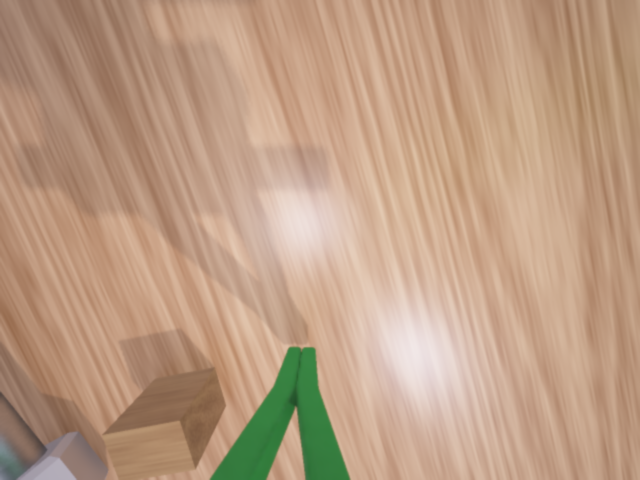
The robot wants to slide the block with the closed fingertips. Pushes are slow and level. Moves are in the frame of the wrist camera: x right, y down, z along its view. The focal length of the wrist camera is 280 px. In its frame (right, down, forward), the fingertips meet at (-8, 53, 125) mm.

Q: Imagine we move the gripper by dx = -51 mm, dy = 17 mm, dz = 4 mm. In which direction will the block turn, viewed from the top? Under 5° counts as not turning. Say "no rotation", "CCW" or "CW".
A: CCW
